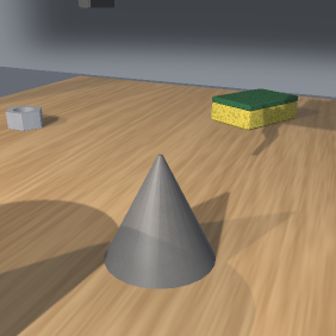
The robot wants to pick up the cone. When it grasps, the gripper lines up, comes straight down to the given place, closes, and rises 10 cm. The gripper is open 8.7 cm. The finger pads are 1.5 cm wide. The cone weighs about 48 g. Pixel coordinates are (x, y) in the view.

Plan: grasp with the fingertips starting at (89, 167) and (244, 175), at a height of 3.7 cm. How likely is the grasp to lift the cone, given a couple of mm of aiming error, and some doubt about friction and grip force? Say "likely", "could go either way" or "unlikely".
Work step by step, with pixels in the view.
Way in: clear.
Between the pads: nothing. They close 1.2 cm to the side of it.
Answer: unlikely
